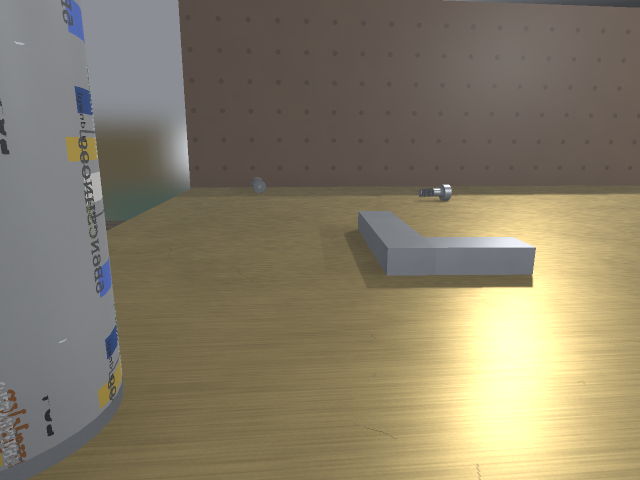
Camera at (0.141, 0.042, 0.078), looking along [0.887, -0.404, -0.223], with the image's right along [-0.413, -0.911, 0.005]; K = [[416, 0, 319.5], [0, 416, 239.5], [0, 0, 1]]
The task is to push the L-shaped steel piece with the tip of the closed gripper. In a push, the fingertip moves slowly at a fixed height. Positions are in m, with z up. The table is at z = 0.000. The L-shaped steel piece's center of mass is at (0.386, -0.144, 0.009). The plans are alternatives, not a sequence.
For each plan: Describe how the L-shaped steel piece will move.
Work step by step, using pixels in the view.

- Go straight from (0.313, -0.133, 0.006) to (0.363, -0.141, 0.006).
Center of mass: (411, 241)
Path: (472, 274) to (427, 252)
The line of the push goes through the center of mass.
That leaves almost no lever to turn it.
Answer: It slides along with almost no turn.

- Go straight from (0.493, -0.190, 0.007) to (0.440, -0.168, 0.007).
Center of mass: (411, 241)
Path: (384, 217) to (396, 228)
Looking along the push, its line passes 0.001 m left of the center of mass.
That leaves almost no lever to turn it.
Answer: It slides along with almost no turn.

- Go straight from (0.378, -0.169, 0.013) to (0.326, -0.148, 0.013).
Center of mass: (411, 241)
Path: (445, 235) to (476, 255)
Looking along the push, its line passes 0.026 m left of the center of mass.
Pushing on the left turns it clockwise.
Answer: It slides, and turns clockwise by about 10° (seen from above).

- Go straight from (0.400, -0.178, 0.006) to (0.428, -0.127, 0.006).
Center of mass: (411, 241)
Path: (435, 237) to (362, 235)
Looking along the push, its line passes 0.028 m right of the center of mass.
Pushing on the right turns it counterclockwise.
Answer: It slides, and turns counterclockwise by about 25° (seen from above).

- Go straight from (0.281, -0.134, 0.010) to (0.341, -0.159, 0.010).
Center of mass: (411, 241)
Path: (521, 284) to (471, 252)
Looking along the push, its line passes 0.031 m right of the center of mass.
Pushing on the right turns it counterclockwise.
Answer: It slides, and turns counterclockwise by about 10° (seen from above).
